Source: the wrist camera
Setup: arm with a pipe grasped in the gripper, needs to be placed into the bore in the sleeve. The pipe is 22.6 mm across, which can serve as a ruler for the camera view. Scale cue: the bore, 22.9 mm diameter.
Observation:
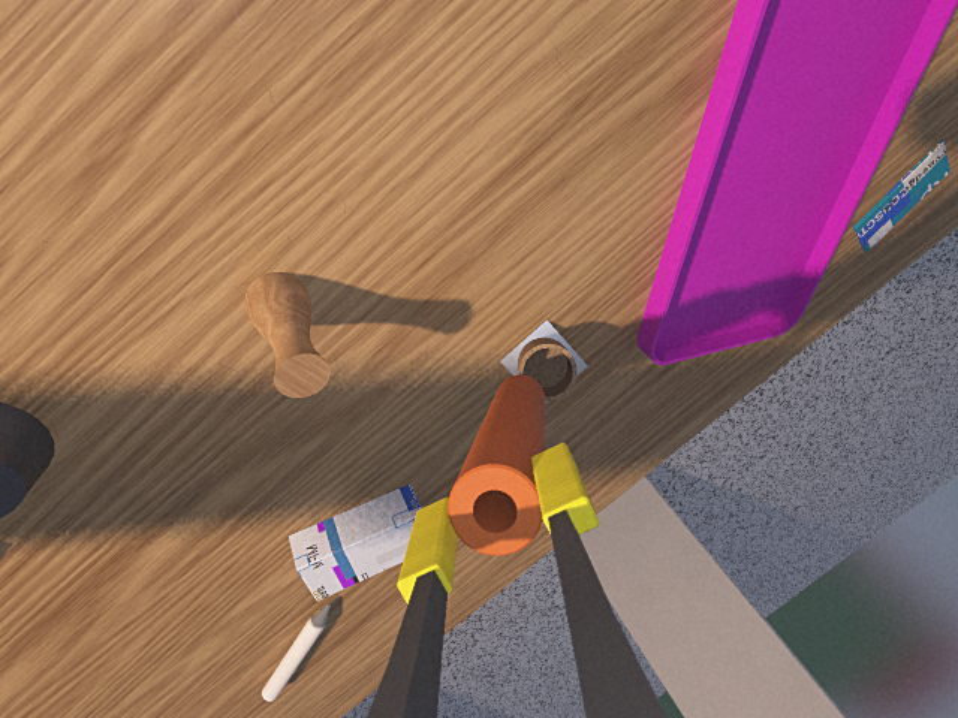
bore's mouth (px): [548, 372]
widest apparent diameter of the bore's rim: 50 px
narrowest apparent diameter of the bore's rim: 48 px
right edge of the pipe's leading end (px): [544, 399]
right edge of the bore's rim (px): [572, 372]
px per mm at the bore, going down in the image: 2.1
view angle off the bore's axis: 10 degrees
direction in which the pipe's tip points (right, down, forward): [0.11, -0.13, 0.99]
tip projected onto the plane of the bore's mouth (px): [520, 398]
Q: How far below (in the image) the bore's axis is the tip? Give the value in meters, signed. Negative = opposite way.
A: 0.0122
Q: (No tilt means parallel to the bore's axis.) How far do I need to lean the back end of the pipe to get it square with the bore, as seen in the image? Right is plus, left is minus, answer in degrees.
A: 4°
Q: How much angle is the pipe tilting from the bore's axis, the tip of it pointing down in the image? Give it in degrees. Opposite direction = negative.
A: 1
